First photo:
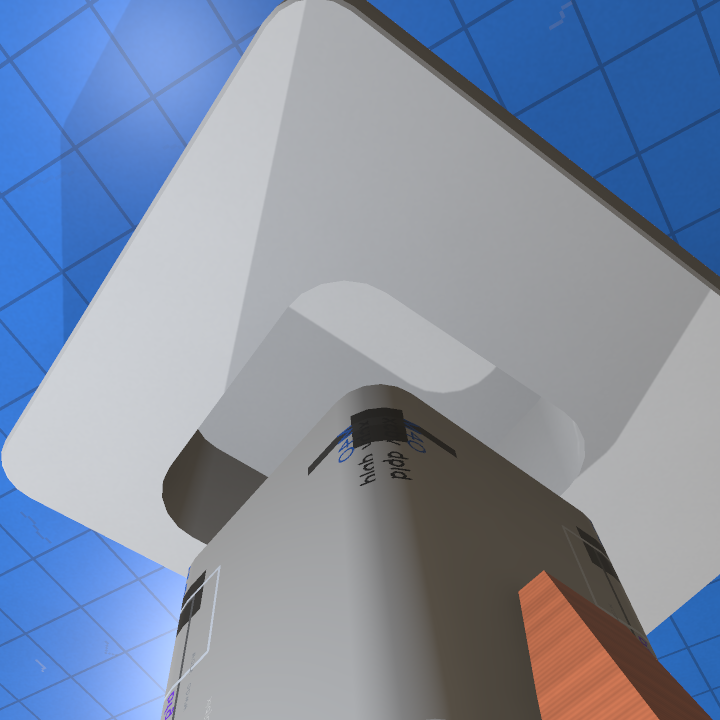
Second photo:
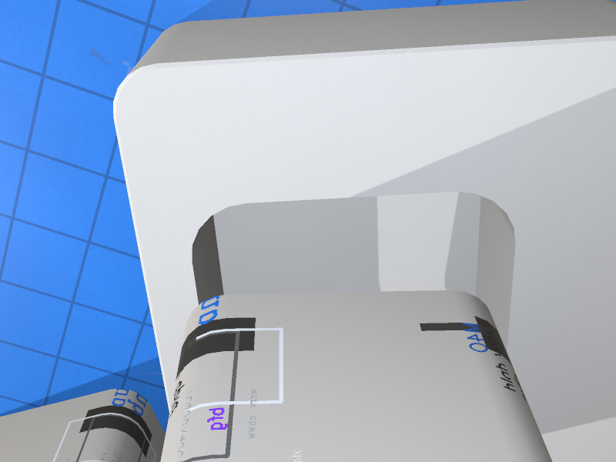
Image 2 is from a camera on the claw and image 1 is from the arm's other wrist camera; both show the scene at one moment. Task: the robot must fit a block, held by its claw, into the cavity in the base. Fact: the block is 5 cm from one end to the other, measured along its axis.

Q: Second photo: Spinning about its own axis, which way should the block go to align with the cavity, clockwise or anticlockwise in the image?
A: It should go anticlockwise.
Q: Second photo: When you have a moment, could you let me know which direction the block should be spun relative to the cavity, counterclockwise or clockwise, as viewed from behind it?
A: Counterclockwise
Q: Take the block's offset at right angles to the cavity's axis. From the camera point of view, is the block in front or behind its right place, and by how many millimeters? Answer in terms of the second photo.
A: Behind, 6 mm
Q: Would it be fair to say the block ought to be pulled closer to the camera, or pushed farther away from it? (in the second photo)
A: pulled
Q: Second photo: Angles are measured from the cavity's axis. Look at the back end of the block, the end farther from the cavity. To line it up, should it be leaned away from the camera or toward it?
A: Toward it
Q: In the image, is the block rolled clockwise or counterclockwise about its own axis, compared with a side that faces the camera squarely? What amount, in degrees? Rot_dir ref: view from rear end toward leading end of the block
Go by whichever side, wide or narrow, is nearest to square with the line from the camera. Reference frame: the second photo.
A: 5 degrees clockwise
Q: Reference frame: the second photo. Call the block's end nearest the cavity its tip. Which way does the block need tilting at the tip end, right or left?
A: Right
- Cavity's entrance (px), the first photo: (370, 477)
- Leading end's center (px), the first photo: (391, 559)
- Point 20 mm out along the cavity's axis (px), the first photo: (372, 568)
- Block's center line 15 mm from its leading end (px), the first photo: (402, 639)
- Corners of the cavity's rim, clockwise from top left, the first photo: (327, 253), (612, 444), (403, 648), (138, 508)
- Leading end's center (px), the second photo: (337, 408)
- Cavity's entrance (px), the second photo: (355, 335)
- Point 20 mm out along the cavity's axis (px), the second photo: (363, 416)
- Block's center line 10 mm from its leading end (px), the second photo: (341, 456)
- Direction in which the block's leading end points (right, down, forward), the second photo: [-0.03, -0.50, 0.87]
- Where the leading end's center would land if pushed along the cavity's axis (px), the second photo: (335, 366)
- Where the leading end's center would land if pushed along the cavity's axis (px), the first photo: (389, 512)
